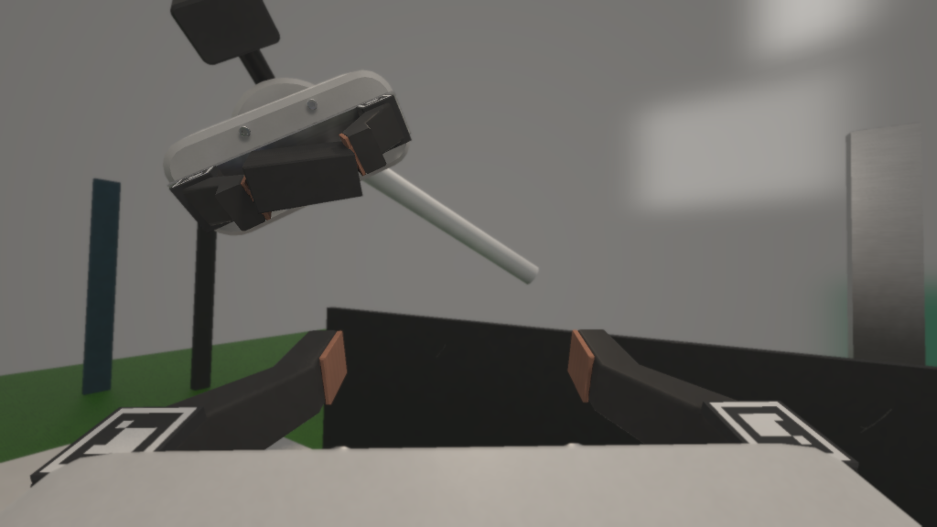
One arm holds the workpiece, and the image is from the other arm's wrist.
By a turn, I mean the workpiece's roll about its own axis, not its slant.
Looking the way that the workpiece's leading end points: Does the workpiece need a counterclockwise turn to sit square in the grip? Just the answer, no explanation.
No
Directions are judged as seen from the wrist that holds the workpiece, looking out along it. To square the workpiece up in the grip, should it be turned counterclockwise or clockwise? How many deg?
16 deg clockwise
